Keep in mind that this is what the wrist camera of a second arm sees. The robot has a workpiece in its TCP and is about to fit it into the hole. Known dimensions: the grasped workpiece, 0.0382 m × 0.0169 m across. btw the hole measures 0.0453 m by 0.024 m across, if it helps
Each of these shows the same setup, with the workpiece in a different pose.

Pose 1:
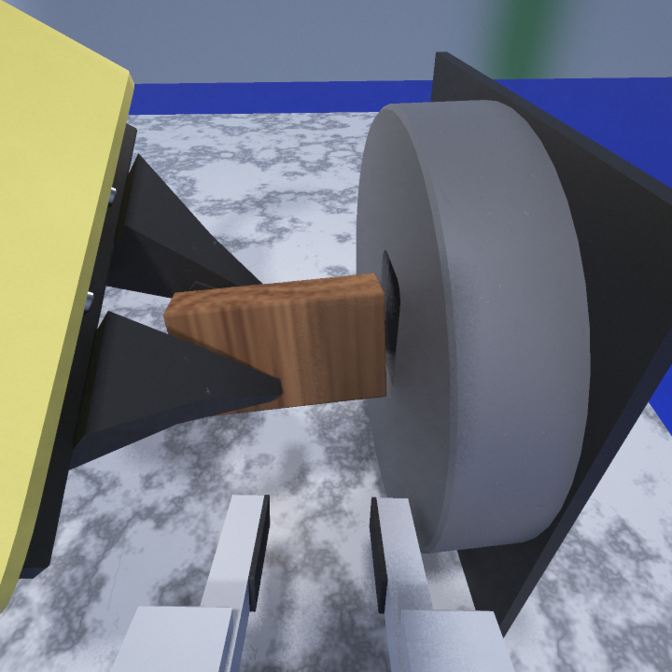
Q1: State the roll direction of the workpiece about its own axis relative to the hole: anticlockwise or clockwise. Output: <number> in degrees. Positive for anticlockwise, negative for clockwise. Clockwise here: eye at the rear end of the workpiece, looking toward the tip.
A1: 11.8

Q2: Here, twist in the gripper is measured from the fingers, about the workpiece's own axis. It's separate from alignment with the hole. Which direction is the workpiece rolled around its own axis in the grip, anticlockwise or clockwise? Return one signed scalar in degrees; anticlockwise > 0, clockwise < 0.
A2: 28.8

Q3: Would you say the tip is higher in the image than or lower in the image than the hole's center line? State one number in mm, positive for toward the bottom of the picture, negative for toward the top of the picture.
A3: 2.7

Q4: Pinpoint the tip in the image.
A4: (381, 335)

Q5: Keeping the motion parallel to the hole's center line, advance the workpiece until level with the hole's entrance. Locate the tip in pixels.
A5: (390, 334)

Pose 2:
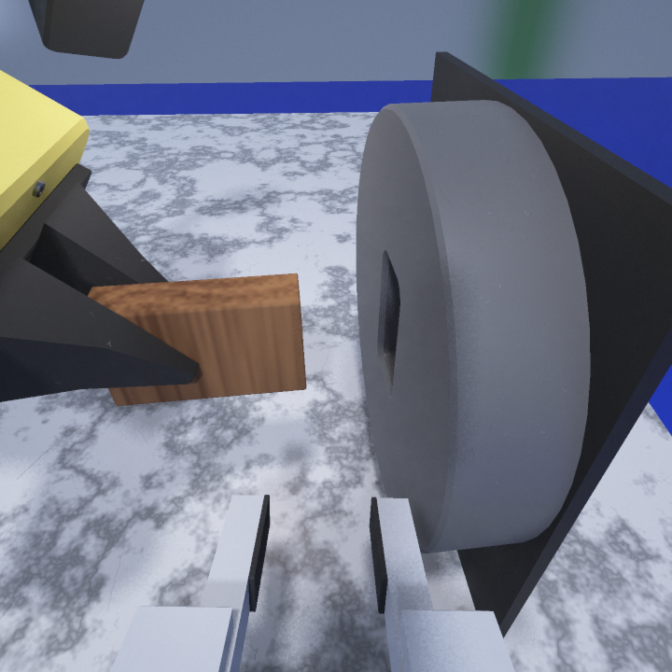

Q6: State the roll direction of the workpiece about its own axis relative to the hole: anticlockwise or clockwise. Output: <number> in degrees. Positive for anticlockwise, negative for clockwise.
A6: 0.0

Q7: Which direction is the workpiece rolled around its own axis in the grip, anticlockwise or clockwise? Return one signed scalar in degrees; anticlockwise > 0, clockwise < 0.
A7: 0.0

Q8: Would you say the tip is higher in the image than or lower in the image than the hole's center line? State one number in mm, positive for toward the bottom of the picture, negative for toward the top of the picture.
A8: 0.0

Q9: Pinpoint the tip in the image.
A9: (302, 333)

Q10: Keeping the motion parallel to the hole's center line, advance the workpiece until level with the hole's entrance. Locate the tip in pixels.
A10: (387, 326)

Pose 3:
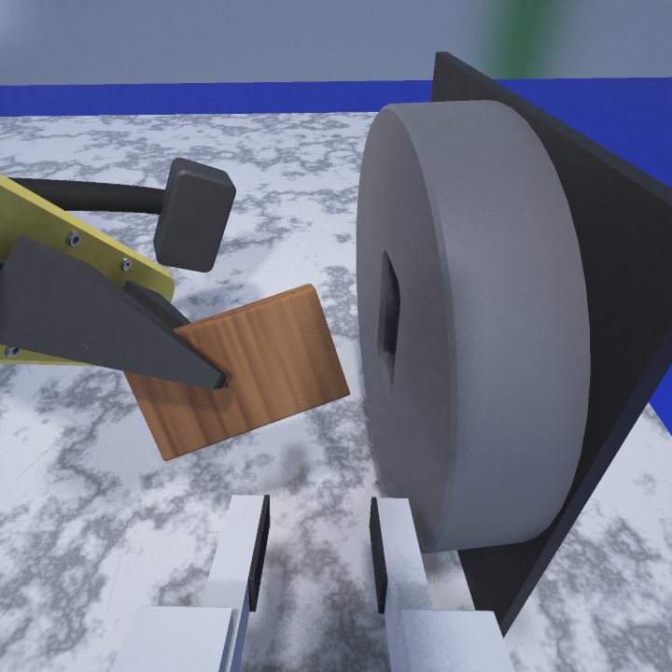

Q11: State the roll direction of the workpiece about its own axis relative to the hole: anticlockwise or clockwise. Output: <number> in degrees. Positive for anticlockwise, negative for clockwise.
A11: 27.1

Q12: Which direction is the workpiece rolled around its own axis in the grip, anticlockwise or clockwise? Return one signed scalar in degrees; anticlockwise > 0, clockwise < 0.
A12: -18.7

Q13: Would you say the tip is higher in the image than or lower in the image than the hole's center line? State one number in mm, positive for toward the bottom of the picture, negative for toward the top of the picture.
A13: 2.2

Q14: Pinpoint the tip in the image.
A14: (330, 337)

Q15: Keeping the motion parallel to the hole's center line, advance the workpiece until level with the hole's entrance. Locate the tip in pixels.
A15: (386, 333)

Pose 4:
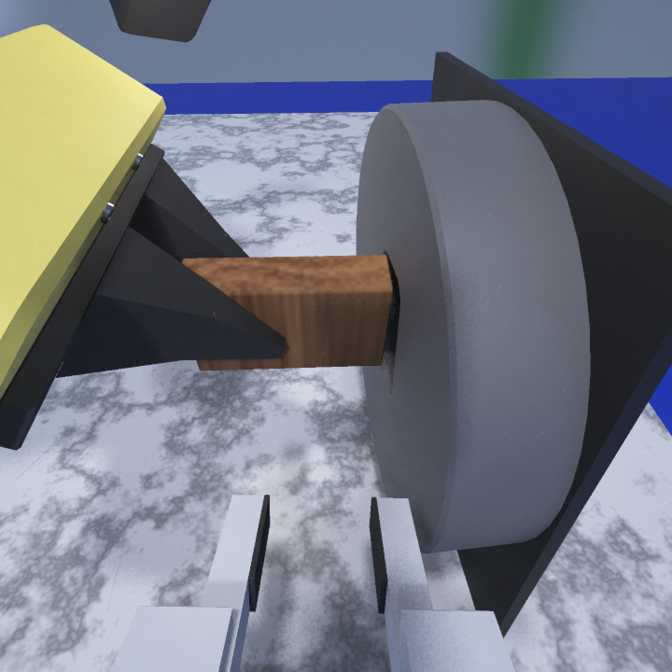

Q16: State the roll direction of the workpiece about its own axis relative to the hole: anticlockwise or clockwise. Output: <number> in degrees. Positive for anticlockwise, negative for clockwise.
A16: -9.8

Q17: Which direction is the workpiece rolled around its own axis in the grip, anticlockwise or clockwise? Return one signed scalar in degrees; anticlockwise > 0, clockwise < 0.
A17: -9.9

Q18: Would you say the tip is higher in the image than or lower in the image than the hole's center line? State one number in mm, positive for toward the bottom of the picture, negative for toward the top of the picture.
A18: -4.7

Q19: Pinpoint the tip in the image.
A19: (384, 313)

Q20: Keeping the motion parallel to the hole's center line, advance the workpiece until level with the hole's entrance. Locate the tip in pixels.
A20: (386, 313)

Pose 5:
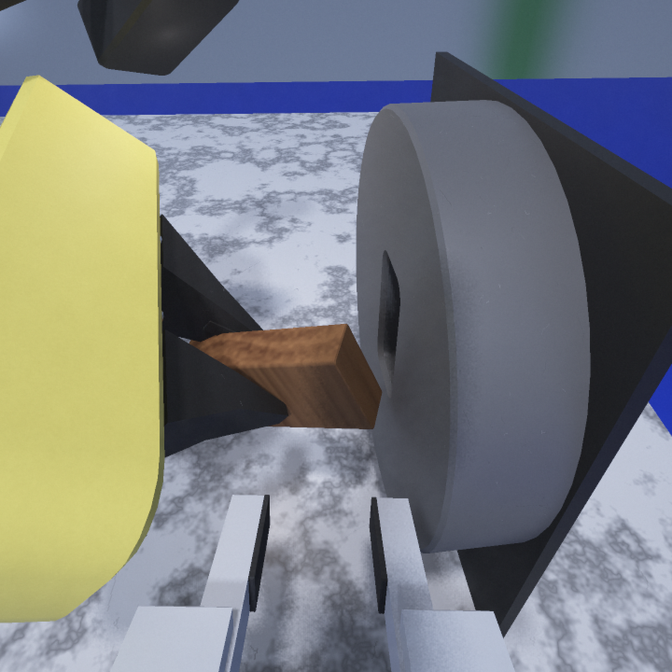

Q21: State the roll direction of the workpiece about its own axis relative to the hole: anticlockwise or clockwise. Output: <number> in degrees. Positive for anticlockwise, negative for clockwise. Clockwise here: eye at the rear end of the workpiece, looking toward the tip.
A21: -6.7

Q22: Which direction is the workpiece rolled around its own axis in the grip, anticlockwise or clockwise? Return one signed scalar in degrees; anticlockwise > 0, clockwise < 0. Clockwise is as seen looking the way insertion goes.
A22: 8.5

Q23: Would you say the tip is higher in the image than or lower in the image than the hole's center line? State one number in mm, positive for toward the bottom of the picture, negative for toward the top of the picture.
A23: 16.8

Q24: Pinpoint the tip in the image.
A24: (361, 378)

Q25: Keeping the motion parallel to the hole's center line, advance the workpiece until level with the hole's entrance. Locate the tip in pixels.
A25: (391, 376)

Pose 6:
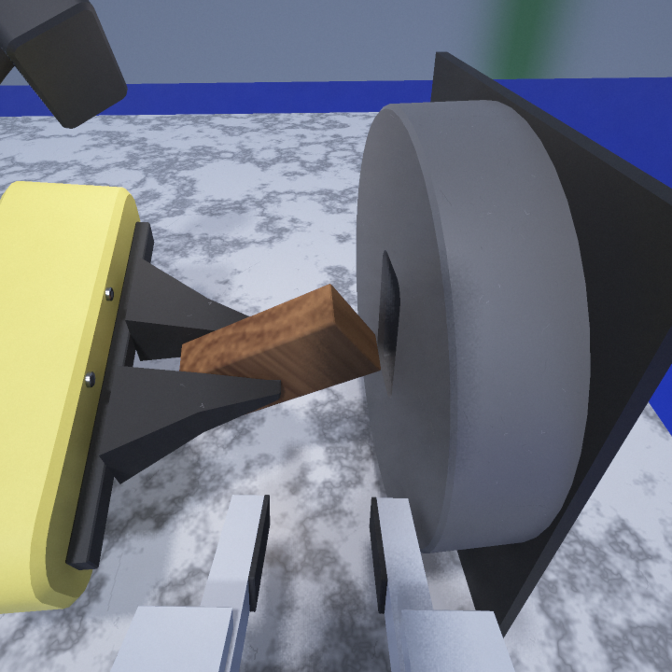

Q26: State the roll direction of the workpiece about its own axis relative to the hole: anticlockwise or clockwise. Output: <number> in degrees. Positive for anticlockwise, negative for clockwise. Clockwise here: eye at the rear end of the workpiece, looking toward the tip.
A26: -16.2

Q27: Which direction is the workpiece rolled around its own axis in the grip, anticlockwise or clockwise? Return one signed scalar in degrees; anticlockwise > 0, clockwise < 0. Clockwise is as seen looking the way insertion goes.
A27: 0.0

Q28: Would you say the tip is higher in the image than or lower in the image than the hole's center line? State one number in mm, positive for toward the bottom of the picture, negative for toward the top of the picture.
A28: 0.0

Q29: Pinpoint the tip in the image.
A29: (357, 329)

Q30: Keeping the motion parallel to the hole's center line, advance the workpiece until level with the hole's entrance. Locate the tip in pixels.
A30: (383, 327)
